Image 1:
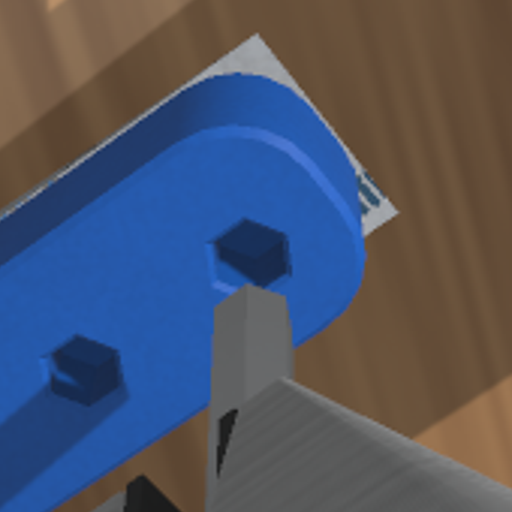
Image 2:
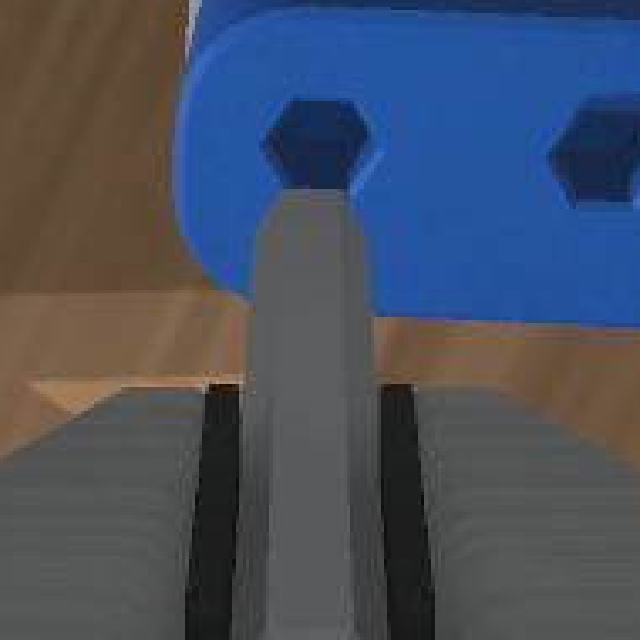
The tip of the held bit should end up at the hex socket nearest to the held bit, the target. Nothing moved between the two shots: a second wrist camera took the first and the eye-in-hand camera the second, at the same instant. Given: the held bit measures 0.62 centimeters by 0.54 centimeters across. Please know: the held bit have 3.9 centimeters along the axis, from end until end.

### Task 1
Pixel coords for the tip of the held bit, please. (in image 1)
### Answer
(253, 317)

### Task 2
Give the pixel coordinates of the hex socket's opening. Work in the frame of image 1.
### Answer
(249, 260)

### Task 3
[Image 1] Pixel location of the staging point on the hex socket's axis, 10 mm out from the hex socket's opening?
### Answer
(246, 316)

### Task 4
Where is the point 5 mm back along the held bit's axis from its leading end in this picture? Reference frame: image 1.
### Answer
(253, 351)

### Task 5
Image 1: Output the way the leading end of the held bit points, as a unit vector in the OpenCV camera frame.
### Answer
[0.00, -0.37, 0.93]

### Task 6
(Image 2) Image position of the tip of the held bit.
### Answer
(309, 231)

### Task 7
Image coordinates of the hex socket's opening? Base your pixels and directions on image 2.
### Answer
(323, 148)

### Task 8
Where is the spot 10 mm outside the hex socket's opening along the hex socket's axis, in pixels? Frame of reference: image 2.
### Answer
(321, 224)

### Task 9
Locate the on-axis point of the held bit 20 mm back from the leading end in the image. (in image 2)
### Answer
(309, 419)

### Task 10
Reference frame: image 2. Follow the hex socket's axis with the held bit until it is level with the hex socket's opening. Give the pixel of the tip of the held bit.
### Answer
(313, 147)

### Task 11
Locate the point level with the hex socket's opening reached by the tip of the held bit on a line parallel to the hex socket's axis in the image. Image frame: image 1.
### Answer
(255, 256)

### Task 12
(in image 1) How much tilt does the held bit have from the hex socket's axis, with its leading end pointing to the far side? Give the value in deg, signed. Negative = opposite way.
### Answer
-2

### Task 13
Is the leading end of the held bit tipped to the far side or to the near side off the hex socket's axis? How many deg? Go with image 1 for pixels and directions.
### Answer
2° to the near side
